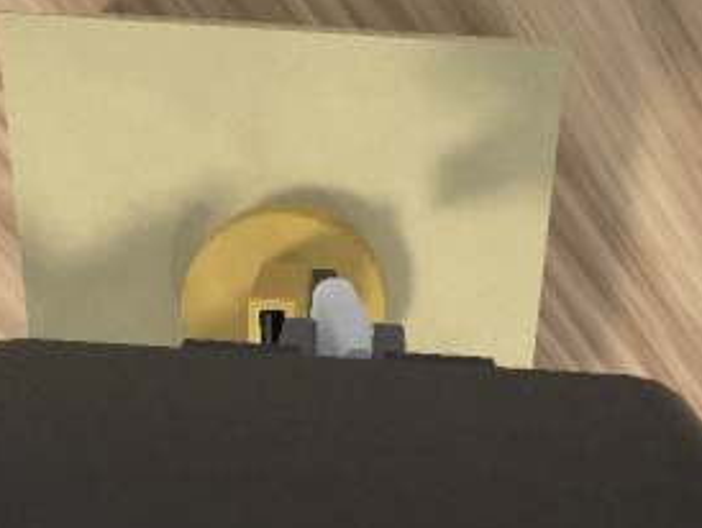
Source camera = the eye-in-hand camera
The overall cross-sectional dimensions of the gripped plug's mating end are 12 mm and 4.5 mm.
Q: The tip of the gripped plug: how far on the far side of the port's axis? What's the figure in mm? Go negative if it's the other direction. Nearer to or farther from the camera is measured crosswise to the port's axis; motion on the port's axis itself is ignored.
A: -12.4
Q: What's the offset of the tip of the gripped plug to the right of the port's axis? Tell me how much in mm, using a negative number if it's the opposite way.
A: +7.4
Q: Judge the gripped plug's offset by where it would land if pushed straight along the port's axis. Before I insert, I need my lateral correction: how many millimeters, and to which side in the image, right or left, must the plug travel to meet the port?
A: 7.4 mm, left
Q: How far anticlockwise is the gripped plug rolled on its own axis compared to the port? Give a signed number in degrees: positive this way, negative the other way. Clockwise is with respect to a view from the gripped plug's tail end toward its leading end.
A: -2.5
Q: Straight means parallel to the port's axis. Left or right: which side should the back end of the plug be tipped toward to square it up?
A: Left
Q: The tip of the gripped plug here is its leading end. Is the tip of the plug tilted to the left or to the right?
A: The tip is tilted to the left.
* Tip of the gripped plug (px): (321, 298)
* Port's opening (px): (272, 338)
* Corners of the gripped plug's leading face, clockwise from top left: (311, 268), (335, 269), (331, 328), (307, 328)
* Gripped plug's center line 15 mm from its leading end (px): (334, 330)
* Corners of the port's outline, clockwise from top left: (259, 308), (285, 309), (285, 367), (259, 366)
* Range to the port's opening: 15.2 cm
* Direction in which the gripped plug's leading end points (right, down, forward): [-0.29, -0.28, 0.92]
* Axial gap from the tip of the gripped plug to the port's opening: 5.0 mm
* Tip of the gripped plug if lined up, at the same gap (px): (269, 349)
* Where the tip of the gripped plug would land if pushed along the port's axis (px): (323, 289)
